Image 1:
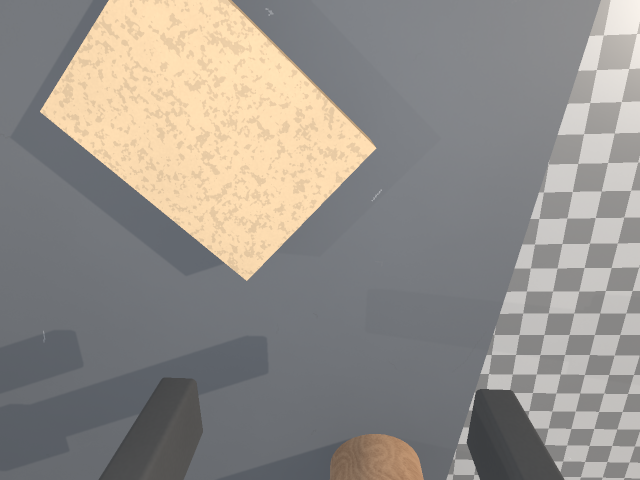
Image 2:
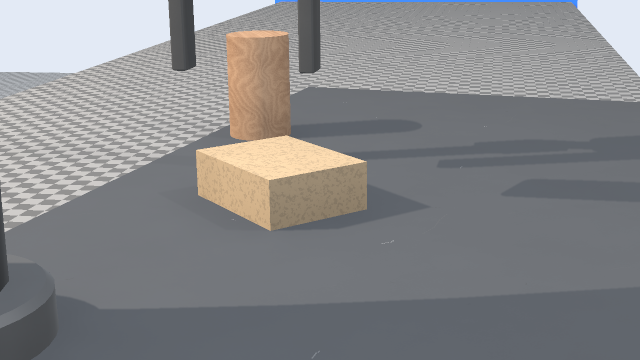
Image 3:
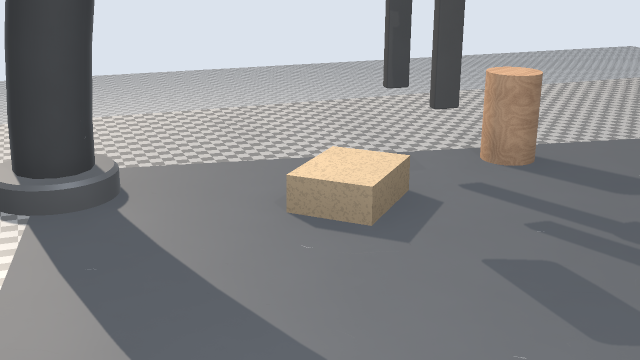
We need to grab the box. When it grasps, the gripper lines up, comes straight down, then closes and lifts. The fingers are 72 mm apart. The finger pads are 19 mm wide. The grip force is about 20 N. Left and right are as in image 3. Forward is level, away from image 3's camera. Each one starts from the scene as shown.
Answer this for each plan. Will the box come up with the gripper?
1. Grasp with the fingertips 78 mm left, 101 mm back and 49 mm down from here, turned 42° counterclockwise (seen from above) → No
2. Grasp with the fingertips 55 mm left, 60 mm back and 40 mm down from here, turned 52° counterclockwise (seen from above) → Yes
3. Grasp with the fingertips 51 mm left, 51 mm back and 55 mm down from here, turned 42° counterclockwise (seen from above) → Yes
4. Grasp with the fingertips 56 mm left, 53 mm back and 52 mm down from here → No
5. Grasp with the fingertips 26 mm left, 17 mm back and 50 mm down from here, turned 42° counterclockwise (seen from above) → No
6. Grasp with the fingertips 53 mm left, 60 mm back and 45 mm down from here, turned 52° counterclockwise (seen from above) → Yes
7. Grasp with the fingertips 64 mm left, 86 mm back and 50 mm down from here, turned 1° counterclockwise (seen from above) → No
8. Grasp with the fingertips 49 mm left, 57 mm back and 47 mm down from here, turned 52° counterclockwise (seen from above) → Yes
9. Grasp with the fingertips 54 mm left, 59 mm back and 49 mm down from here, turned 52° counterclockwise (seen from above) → Yes
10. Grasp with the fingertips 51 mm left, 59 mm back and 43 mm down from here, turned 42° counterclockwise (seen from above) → Yes
